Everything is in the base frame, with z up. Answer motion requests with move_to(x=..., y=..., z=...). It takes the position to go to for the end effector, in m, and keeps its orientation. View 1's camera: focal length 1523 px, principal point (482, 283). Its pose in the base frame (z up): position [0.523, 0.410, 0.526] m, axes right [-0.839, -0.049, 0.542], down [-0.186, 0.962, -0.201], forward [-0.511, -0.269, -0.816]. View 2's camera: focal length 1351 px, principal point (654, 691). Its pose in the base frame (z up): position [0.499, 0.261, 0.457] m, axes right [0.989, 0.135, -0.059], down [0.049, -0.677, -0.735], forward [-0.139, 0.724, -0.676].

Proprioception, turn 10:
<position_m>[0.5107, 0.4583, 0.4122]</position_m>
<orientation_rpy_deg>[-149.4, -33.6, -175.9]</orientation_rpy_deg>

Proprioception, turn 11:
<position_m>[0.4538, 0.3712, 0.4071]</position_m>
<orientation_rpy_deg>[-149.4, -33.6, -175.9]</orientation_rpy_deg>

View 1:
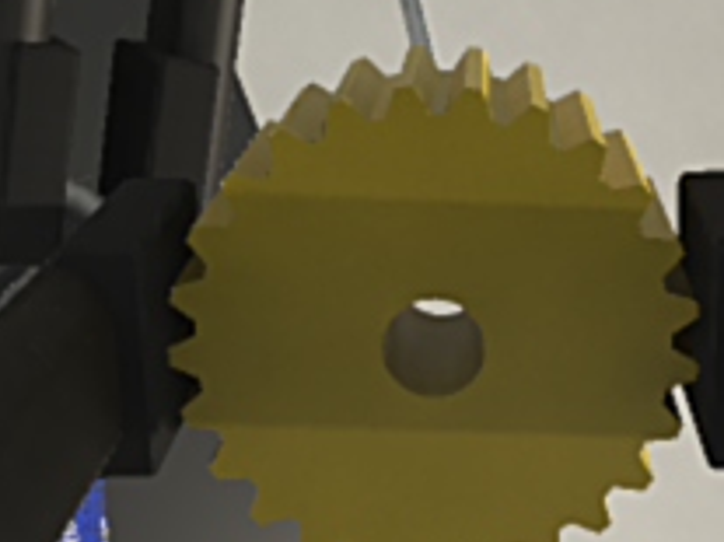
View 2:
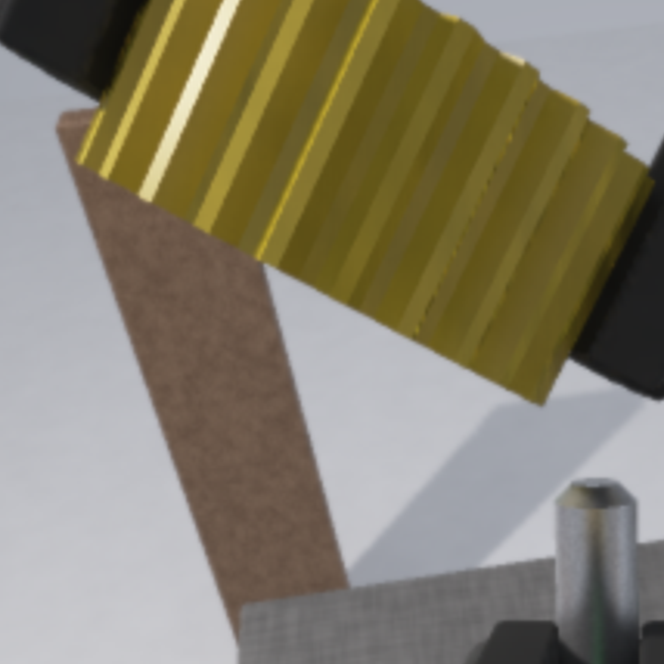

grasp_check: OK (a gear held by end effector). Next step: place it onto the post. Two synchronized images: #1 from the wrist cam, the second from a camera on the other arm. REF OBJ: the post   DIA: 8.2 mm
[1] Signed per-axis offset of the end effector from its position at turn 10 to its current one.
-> [-0.0569, -0.0871, -0.0051]
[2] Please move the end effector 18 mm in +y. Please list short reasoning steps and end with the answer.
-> Now at [0.4538, 0.3712, 0.4071]
Move by [0.0000, 0.0180, 0.0000]
x: 0.4538 + 0.0000 = 0.4538
y: 0.3712 + 0.0180 = 0.3892
z: 0.4071 + 0.0000 = 0.4071
=> move_to(x=0.4538, y=0.3892, z=0.4071)
